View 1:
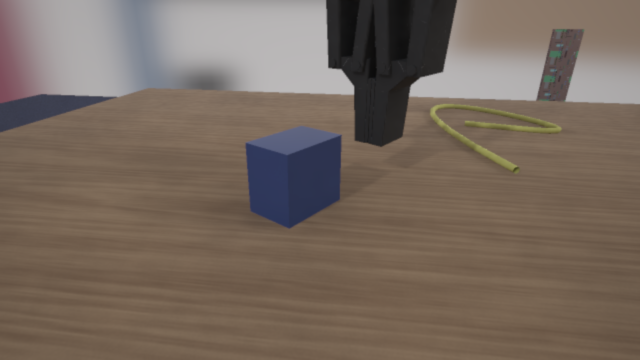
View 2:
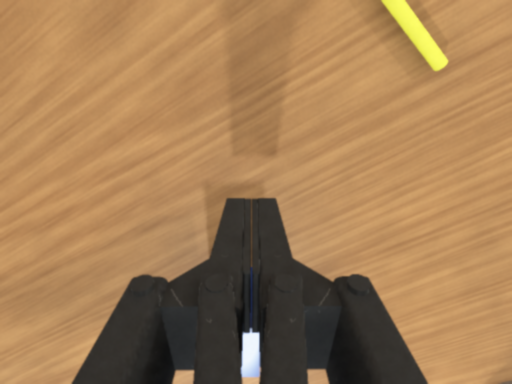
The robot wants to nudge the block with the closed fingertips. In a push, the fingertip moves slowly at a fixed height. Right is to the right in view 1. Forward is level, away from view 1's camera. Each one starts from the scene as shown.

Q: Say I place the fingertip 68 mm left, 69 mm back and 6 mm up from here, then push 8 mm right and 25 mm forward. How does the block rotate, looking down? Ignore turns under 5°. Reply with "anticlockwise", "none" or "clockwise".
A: clockwise

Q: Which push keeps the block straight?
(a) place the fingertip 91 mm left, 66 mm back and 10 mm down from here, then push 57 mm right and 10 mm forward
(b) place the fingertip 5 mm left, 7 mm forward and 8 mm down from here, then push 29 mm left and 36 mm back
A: (b)

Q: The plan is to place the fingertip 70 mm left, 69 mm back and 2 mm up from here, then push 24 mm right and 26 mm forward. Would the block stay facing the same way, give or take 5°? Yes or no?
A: Yes

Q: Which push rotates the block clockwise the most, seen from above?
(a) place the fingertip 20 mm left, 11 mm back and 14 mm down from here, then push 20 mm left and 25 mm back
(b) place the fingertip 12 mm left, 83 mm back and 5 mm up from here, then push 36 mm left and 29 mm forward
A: (b)
